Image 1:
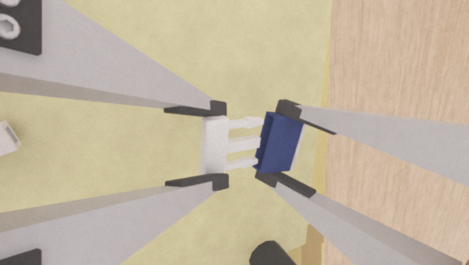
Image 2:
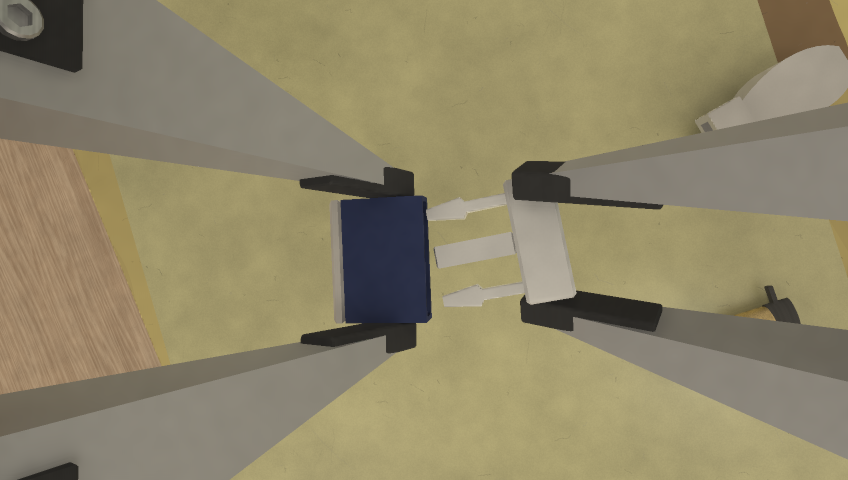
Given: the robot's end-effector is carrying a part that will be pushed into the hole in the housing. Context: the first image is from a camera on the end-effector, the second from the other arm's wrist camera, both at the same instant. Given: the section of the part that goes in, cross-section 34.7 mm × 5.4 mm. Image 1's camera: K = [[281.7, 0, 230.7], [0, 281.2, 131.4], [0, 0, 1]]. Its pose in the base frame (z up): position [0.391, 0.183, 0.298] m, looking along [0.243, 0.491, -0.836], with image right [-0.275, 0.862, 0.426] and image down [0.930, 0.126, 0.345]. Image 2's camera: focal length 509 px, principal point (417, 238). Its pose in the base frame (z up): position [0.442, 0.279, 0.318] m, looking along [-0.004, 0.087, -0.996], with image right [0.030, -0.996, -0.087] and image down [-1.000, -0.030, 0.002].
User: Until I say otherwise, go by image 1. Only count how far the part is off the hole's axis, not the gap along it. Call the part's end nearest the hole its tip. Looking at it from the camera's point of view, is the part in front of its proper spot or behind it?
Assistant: behind

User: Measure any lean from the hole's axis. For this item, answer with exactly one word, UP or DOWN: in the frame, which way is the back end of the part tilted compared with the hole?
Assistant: DOWN

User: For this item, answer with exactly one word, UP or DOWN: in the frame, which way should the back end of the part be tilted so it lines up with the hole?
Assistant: UP

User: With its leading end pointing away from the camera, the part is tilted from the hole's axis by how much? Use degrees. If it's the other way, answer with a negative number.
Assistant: -3

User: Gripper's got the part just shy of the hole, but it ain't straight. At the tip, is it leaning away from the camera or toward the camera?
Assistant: Toward

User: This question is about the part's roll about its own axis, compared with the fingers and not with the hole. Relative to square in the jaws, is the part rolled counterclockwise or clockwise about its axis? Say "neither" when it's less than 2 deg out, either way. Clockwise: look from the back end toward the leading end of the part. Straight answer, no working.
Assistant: Clockwise

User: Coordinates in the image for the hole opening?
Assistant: (263, 142)

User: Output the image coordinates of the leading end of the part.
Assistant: (258, 140)

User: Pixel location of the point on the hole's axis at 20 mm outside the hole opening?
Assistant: (237, 142)

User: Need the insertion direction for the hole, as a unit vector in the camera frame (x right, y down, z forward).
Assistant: [0.83, 0.03, 0.55]

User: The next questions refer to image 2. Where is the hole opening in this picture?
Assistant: (426, 258)

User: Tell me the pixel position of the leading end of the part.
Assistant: (436, 258)

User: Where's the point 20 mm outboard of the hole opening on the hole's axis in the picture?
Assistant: (491, 256)

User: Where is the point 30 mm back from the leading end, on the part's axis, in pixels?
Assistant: (530, 239)

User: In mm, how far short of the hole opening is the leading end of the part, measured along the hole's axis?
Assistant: 2.6 mm

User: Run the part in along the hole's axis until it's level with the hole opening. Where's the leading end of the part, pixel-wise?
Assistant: (428, 258)

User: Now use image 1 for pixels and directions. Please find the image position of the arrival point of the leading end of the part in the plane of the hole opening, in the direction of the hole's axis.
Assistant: (261, 140)
